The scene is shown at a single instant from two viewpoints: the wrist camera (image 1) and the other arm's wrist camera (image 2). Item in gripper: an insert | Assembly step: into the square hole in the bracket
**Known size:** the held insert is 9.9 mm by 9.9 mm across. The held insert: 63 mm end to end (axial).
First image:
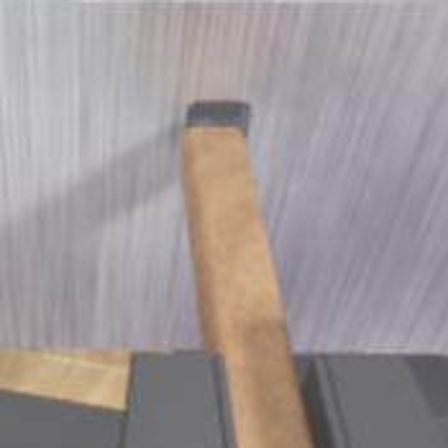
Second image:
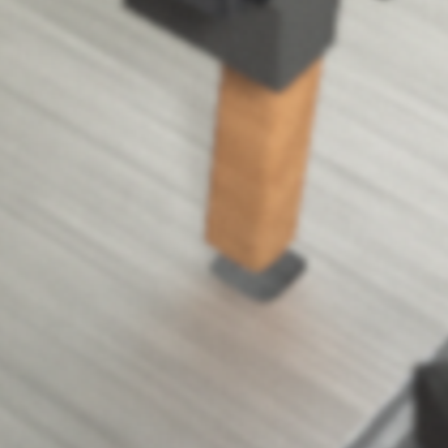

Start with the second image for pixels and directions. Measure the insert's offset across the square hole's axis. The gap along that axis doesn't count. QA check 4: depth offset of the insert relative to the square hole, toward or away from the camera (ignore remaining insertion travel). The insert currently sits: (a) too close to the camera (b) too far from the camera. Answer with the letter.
b
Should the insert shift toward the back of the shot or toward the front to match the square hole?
Toward the front
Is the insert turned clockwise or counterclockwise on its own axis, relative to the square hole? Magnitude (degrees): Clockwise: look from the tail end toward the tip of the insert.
0°
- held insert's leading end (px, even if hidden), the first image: (209, 146)
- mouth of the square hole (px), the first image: (217, 124)
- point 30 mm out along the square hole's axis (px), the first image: (247, 283)
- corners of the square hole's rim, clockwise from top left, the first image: (188, 100), (254, 101), (245, 147), (182, 146)
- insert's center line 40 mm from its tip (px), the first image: (251, 383)
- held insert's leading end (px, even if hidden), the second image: (249, 238)
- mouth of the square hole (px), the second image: (258, 266)
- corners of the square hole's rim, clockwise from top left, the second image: (202, 269), (250, 224), (314, 262), (267, 309)
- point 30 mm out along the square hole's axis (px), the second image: (281, 96)
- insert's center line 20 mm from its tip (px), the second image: (263, 127)
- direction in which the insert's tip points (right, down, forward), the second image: [-0.03, 0.61, 0.79]
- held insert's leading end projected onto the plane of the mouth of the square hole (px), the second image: (248, 251)
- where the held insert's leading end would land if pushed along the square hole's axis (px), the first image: (208, 135)
